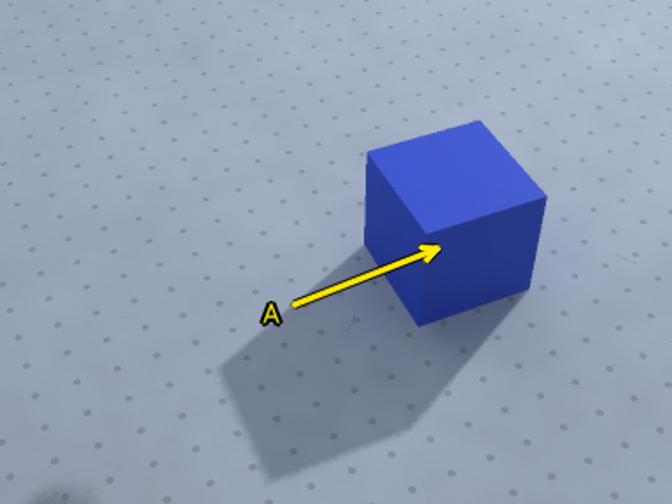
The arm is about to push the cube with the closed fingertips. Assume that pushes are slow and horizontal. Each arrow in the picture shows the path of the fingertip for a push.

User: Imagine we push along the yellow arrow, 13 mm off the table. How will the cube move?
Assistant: It slides along with almost no turn.
